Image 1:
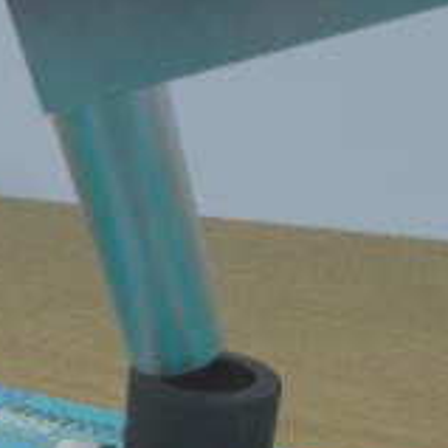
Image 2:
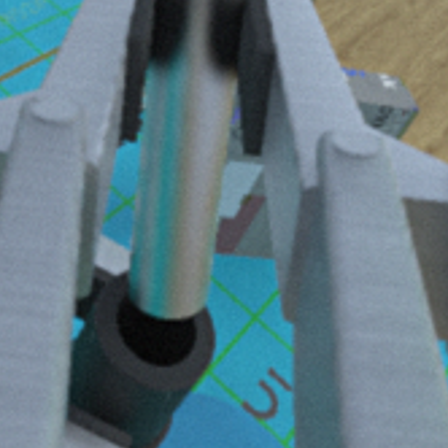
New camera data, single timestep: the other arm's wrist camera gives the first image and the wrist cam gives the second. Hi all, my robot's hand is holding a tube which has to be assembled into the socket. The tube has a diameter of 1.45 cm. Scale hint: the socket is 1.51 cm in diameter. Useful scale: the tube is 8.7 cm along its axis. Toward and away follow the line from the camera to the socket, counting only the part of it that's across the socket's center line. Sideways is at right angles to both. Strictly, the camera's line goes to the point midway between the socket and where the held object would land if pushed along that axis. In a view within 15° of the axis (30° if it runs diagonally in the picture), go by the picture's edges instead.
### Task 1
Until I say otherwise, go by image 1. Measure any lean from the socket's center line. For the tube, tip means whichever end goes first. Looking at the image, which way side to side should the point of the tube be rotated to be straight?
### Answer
Left

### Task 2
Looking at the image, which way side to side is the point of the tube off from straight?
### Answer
Right

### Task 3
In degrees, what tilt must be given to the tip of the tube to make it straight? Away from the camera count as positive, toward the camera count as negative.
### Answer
-18°

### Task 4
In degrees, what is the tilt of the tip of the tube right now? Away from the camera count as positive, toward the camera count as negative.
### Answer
+18°
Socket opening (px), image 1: (205, 373)
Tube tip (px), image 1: (177, 344)
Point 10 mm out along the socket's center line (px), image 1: (212, 307)
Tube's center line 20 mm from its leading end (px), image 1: (143, 224)
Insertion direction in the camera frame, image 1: [-0.06, 0.91, 0.42]
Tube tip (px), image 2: (167, 289)
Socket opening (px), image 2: (156, 324)
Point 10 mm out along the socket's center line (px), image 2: (175, 295)
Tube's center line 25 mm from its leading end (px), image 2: (181, 166)
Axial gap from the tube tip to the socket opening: 4 mm
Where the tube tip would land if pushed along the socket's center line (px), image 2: (159, 301)
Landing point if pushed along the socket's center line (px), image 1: (175, 371)
